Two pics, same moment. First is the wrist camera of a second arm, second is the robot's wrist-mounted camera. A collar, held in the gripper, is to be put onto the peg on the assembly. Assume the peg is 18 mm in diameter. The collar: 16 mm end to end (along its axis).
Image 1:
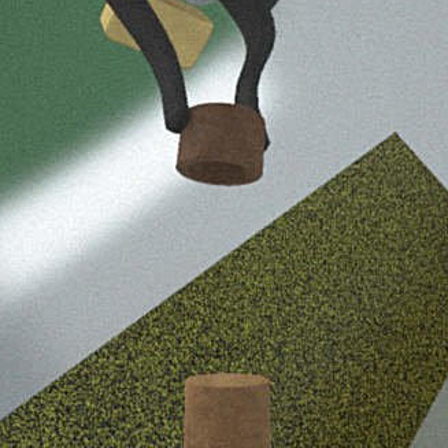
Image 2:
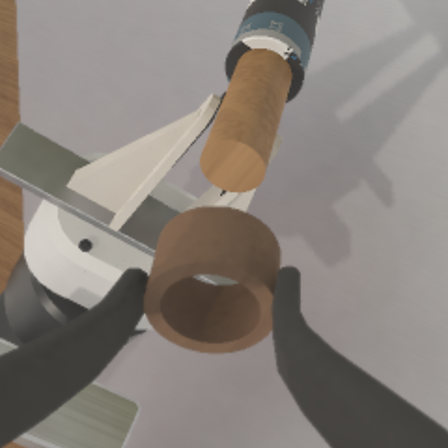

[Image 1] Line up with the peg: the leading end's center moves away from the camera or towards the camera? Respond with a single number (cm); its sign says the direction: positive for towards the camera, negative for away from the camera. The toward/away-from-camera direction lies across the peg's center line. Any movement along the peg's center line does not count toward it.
1.99
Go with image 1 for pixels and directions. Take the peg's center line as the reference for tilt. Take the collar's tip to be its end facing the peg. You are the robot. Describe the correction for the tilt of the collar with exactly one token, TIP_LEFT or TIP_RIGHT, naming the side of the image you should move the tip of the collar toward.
TIP_RIGHT
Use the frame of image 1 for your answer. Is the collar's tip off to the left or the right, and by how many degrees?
The left, 4°
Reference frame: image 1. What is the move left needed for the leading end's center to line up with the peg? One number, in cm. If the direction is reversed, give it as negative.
-0.22
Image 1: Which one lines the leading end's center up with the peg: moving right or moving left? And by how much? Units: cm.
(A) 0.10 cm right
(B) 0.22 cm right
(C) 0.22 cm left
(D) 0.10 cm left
B
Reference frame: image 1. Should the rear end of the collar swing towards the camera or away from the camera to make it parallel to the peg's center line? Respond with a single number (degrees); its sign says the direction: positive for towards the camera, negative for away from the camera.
6
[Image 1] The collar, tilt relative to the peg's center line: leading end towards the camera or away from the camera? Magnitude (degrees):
Towards, 6°
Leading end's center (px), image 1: (219, 172)
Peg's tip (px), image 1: (227, 379)
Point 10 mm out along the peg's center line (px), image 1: (227, 329)
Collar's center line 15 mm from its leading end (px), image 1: (223, 124)
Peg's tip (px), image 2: (232, 167)
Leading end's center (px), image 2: (219, 252)
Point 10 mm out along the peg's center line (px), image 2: (224, 190)
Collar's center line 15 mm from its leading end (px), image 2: (211, 306)
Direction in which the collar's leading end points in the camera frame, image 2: [-0.01, -0.66, 0.75]
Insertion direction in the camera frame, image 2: [0.11, -0.68, 0.72]
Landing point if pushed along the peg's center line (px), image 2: (263, 114)
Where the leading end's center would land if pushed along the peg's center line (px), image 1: (217, 366)
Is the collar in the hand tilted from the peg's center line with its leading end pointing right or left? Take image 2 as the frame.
Left
